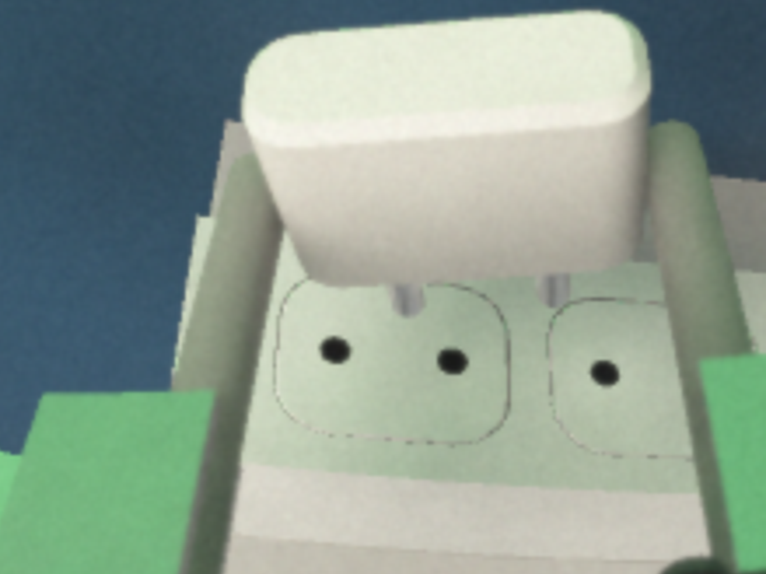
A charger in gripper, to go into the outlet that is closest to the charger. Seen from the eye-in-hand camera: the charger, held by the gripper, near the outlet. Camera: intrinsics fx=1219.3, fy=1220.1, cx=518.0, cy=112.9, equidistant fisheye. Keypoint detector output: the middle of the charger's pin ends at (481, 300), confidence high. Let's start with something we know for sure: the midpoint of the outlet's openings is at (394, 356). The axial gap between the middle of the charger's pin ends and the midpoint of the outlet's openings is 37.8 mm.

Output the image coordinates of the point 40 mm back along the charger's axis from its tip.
(449, 111)
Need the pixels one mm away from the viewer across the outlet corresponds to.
5.3
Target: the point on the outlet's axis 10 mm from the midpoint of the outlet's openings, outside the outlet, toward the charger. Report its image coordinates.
(401, 323)
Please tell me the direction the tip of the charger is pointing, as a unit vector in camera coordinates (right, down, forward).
[0.06, 0.61, 0.79]
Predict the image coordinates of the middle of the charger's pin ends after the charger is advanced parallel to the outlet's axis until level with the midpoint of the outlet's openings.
(438, 431)
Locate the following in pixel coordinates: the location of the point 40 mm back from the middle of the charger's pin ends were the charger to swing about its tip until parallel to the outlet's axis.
(549, 91)
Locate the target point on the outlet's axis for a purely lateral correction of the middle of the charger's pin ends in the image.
(427, 214)
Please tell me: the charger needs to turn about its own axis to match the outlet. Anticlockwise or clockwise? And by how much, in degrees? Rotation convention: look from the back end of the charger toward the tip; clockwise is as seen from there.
clockwise, 2°
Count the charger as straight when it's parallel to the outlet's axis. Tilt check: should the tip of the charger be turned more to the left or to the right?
left
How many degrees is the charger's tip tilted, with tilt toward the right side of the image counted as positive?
14°
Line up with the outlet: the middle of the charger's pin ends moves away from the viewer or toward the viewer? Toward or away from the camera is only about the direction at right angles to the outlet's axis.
away
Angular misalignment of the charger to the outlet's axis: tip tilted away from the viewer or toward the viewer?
away
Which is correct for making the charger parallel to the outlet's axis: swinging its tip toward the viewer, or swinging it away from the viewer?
toward
